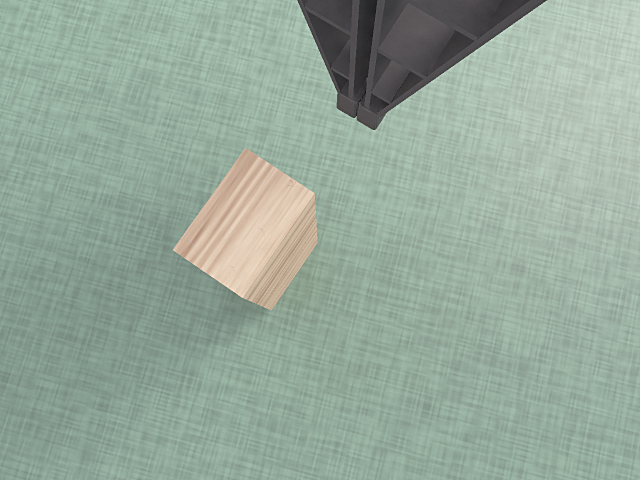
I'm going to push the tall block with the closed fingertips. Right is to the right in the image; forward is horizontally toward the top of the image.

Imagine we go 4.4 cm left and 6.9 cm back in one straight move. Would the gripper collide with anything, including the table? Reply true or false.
true
